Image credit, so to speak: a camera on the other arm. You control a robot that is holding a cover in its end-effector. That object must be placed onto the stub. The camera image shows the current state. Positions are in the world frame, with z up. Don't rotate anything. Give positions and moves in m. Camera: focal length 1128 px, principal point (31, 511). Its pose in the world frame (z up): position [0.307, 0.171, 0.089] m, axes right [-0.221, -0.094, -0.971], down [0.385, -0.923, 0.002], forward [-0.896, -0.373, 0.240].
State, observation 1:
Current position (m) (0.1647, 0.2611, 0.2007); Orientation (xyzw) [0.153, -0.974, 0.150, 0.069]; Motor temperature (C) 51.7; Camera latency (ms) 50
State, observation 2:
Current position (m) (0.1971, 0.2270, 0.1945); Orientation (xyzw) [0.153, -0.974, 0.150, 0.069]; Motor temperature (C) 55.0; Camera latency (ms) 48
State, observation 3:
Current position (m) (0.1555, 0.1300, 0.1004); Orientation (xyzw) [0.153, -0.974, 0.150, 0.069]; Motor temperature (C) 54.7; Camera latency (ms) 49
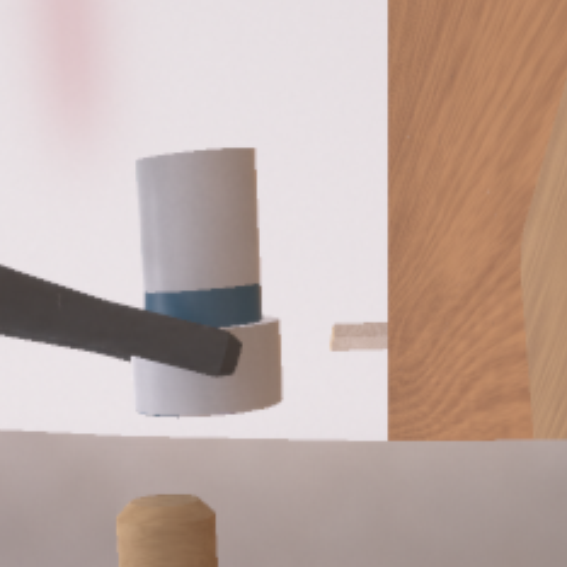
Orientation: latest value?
[0.153, -0.974, 0.150, 0.069]
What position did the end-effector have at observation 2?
(0.1971, 0.2270, 0.1945)
